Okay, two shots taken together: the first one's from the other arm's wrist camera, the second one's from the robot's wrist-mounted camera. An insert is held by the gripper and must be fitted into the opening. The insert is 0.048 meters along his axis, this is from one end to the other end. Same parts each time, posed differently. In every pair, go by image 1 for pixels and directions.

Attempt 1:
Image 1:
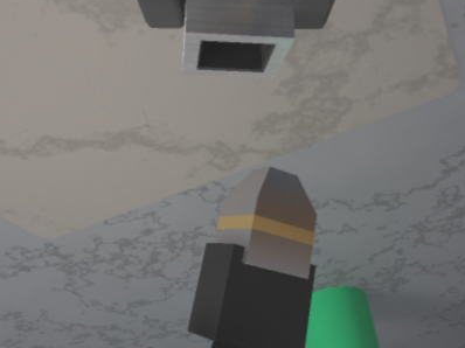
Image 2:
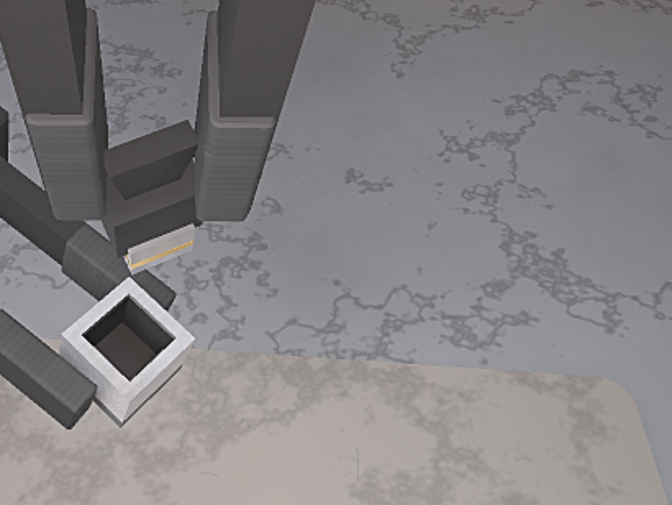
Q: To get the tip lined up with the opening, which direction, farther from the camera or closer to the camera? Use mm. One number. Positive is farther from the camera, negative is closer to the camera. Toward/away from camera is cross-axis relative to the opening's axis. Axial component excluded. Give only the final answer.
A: 5
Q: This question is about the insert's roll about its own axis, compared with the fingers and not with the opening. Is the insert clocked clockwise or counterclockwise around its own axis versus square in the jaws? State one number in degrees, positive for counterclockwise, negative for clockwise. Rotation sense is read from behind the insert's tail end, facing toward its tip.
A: 24
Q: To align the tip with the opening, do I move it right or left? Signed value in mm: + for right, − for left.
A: -9
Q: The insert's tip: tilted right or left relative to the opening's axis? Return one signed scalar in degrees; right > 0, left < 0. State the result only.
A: 12
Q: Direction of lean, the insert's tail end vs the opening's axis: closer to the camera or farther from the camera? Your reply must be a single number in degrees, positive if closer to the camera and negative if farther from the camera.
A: 1
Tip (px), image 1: (274, 172)
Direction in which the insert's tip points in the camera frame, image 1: [0.19, -0.90, 0.40]

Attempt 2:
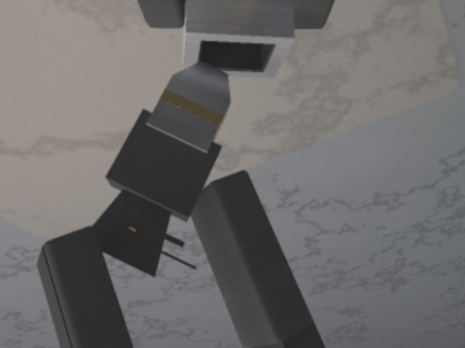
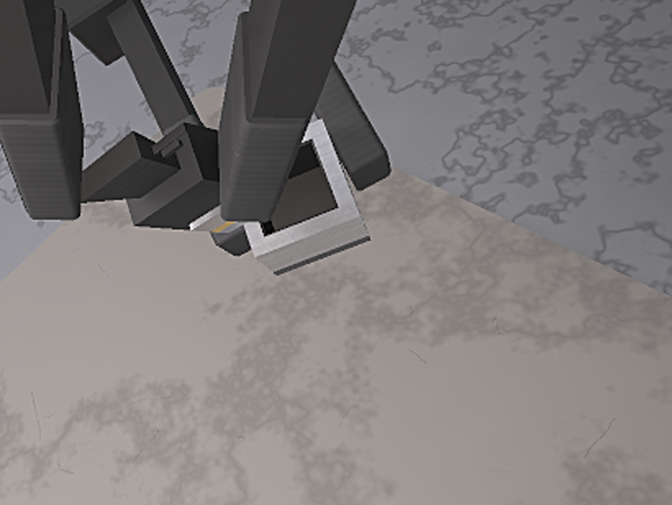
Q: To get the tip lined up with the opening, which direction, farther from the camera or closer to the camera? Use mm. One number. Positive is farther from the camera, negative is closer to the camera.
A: 0
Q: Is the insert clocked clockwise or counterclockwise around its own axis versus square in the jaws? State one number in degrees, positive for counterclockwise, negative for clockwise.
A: 24
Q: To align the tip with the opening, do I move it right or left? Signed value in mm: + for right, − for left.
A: 5
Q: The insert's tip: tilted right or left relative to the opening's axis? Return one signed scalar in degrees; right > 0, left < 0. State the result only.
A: 24
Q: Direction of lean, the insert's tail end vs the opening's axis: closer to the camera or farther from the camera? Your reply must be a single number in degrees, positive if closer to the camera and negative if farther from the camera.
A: 1
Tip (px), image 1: (213, 72)
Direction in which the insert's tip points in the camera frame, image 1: [0.40, -0.83, 0.39]

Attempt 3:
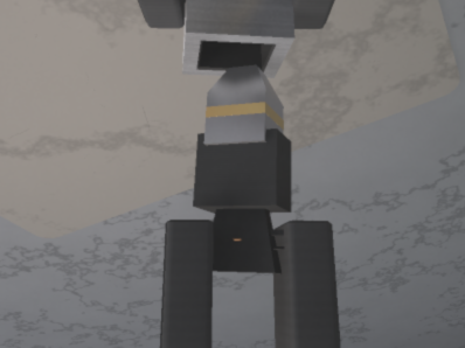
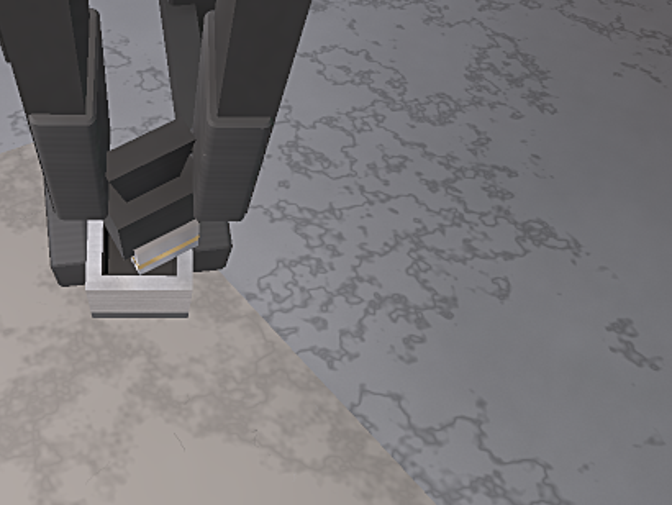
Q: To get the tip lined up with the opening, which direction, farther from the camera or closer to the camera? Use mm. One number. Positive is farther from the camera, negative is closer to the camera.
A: -3
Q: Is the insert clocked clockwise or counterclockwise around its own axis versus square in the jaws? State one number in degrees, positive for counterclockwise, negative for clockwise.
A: 28
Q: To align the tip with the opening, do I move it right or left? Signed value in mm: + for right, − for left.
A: -3
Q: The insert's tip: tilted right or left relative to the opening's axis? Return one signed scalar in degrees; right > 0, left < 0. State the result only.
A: 3
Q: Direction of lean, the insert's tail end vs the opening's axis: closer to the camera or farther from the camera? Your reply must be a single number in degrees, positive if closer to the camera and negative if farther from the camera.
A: 0
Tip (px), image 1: (247, 71)
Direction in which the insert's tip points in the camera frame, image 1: [0.04, -0.92, 0.38]
